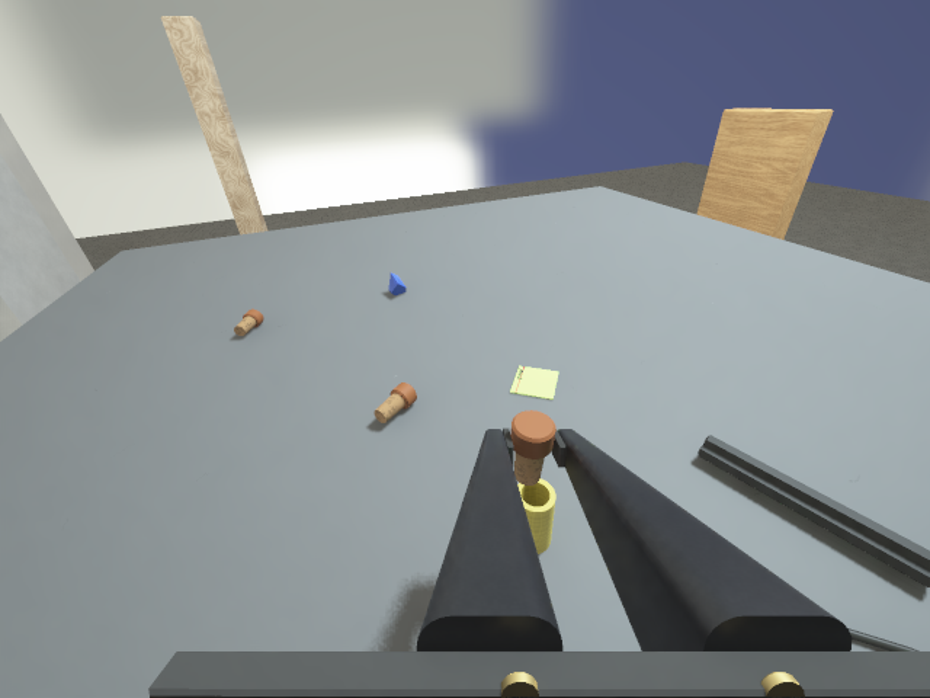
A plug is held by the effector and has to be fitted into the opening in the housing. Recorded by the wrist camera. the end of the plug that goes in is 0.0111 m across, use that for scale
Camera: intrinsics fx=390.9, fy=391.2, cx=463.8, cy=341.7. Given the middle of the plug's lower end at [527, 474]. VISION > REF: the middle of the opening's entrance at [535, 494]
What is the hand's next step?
Swing the plug's tail end 3° to the left, pivoting on its lower end. Move the plug 0.4 cm to the right and 0.3 cm away from the viewer. Then guide it straight in.
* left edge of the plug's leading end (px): [514, 472]
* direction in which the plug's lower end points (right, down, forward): [0.01, 0.83, 0.56]
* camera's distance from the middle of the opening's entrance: 17.9 cm
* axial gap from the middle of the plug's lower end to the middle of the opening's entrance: 1.6 cm
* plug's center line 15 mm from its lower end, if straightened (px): [528, 448]
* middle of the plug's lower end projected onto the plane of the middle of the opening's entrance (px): [526, 499]
